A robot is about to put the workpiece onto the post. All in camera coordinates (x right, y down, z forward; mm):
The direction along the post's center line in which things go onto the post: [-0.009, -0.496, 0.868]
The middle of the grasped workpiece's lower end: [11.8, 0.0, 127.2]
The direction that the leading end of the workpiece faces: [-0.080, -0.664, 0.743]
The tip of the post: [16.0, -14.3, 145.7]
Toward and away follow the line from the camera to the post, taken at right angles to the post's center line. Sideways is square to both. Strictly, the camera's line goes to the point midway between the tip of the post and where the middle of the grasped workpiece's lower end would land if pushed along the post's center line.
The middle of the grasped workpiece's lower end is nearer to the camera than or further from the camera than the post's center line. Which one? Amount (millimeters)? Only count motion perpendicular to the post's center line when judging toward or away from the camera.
2 mm further
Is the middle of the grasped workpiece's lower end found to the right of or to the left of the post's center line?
left
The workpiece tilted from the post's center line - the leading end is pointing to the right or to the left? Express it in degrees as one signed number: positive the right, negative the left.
-1.1
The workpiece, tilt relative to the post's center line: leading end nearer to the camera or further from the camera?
nearer
